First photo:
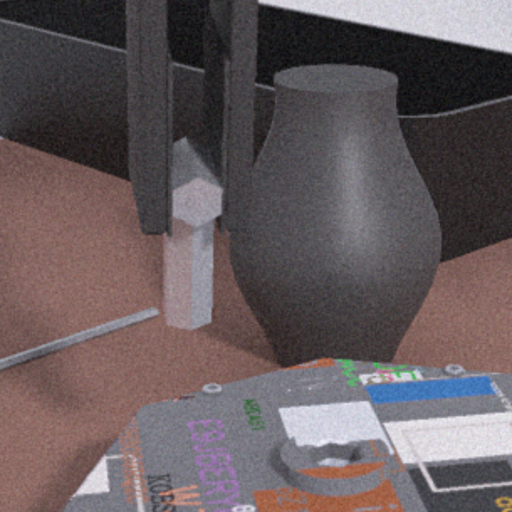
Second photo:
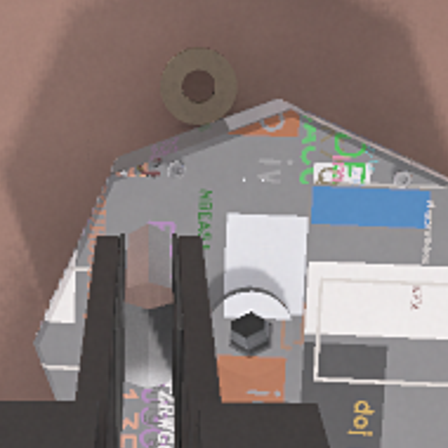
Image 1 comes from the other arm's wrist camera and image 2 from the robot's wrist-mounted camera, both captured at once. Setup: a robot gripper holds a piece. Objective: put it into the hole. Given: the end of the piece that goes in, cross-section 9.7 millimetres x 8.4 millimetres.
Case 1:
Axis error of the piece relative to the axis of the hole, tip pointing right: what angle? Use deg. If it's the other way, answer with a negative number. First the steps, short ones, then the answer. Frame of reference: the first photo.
Tip at (187, 318)
30 mm back along its center line: (189, 176)
If it were straight, that would be at (181, 165)
The difference has a component of 9.1 px right
At about 5.64 px/mm, that's 9.1 / 5.64 = 1.6 mm
Its back end leans asin(1.6 / 30) = 3° that way, so its tip points left
=> -3
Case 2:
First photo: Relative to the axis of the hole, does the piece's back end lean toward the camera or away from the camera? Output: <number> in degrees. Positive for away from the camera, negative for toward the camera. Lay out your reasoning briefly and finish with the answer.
If it were straight, the piece would be seen about 68° from end-on
It's seen about 57° from end-on
Its back end leans 68 - 57 = 11° toward the camera, so its tip points away from the camera
=> -11
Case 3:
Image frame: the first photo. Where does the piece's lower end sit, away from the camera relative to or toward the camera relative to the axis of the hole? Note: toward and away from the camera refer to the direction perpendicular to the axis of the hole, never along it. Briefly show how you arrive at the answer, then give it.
The first photo: tip at (187, 318), hole at (335, 452)
The second photo: tip at (148, 243), hole at (250, 334)
Let g be the gap along the axis, d the offset away from the first photo's camera, and s the offset to the right in the first photo
s ≈ -26.7 mm
In the first photo it looks 25.2 mm out along the axis: 0.89 g + 0.46 d + 0.03 s = 25.2
In the second photo it looks -22.1 mm out along the axis: 0.35 g - 0.86 d + 0.37 s = -22.1
Solving: g = 18.1 mm, d = 21.6 mm
=> Away
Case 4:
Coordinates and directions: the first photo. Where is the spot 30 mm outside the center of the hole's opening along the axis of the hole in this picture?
(335, 299)
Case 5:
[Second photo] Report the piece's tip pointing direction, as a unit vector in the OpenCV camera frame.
[0.01, -0.31, 0.95]
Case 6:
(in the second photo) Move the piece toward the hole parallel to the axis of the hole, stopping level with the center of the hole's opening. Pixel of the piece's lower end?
(150, 223)
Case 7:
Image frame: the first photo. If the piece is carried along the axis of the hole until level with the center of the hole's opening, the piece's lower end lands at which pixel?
(191, 404)
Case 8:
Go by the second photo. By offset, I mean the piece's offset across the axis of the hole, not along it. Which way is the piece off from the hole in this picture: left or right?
left
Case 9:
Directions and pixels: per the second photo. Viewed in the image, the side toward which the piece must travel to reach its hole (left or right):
Right
